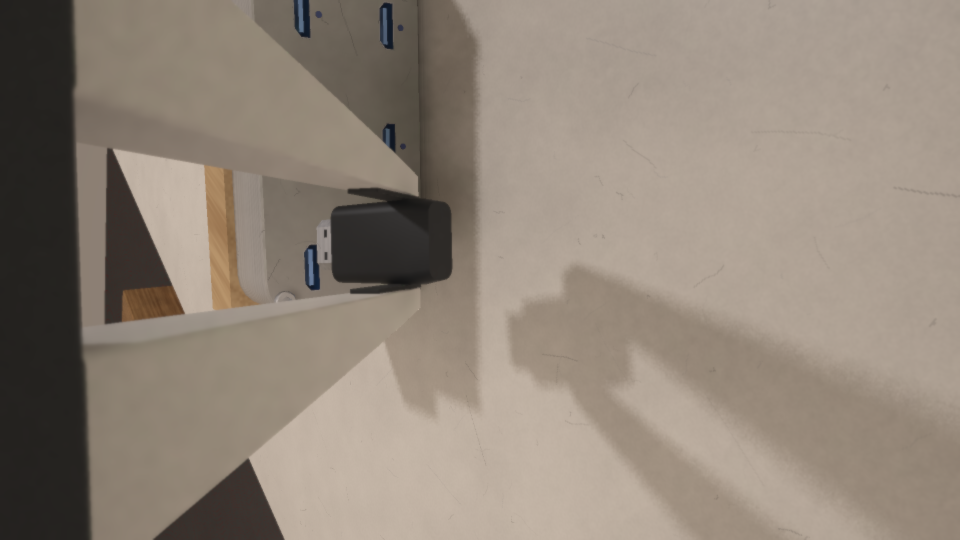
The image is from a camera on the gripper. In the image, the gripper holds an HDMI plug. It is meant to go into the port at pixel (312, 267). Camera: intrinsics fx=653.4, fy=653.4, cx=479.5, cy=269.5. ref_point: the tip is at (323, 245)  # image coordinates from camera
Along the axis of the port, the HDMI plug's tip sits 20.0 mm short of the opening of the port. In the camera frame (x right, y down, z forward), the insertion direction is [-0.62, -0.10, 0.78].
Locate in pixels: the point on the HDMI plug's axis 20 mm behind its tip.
(369, 243)

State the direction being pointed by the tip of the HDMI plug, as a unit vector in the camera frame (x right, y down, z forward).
[-0.76, 0.00, 0.66]

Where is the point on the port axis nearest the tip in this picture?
(341, 274)

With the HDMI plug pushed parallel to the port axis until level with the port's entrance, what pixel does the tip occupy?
(294, 240)

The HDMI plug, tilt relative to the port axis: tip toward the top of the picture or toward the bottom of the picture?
Down

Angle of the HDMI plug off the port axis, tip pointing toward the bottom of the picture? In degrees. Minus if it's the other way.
7

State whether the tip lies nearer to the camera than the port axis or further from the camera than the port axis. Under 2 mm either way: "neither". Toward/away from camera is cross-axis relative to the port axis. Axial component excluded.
Nearer

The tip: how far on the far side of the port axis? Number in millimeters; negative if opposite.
-7.3

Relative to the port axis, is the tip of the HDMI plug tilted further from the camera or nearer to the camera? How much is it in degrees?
9 degrees nearer

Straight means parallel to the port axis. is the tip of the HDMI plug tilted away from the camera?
no

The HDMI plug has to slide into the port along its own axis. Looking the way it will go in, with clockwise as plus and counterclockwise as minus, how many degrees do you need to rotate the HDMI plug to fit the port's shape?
-4°

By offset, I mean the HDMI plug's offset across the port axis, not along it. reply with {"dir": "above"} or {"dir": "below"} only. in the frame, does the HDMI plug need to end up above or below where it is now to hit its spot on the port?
{"dir": "below"}

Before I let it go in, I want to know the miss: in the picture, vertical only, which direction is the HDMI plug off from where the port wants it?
Up
